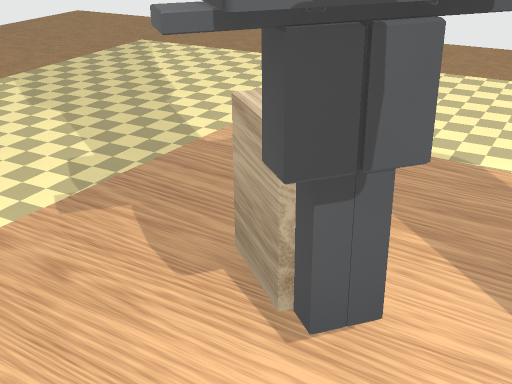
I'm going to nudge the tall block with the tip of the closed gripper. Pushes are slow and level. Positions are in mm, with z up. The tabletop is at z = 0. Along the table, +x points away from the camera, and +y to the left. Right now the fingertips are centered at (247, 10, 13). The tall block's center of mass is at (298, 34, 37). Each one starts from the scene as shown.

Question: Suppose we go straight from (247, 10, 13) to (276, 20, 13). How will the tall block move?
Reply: It slides along with almost no turn.

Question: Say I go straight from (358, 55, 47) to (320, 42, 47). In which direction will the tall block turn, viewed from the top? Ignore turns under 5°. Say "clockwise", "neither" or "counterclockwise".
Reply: neither

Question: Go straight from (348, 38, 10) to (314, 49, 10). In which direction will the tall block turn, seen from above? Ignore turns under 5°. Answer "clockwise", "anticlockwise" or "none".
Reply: anticlockwise
